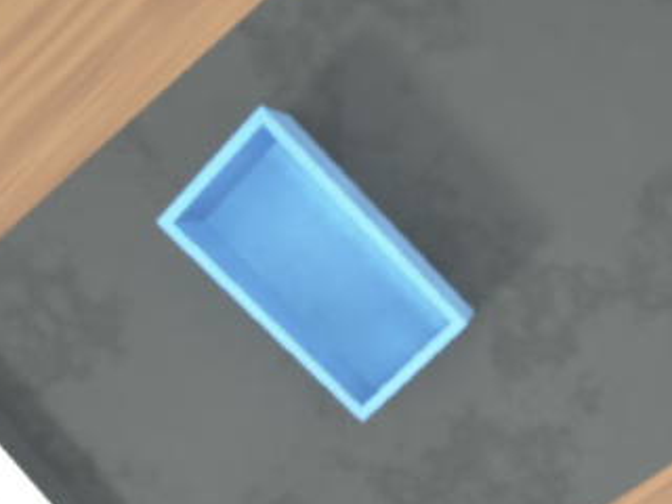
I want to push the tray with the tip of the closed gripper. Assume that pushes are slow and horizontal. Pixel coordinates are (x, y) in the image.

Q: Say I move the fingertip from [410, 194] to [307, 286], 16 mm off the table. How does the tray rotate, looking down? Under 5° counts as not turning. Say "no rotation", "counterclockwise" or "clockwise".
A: no rotation
